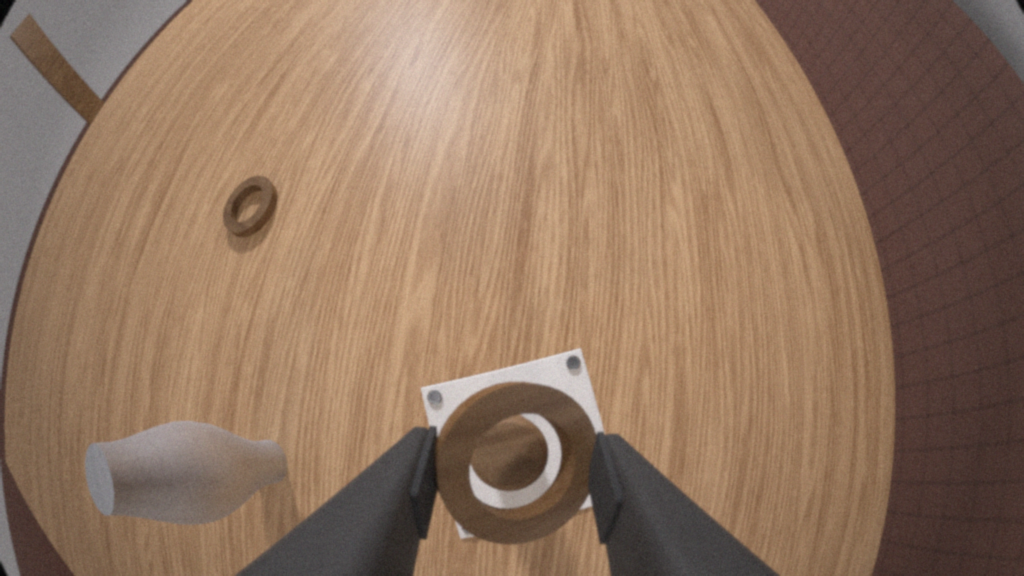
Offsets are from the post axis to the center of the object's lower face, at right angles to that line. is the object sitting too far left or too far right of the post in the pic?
too far right
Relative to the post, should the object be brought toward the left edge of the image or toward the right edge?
It should be brought toward the left edge.
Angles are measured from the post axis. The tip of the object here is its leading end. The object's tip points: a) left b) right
a
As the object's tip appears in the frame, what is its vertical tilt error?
Tip tilted up
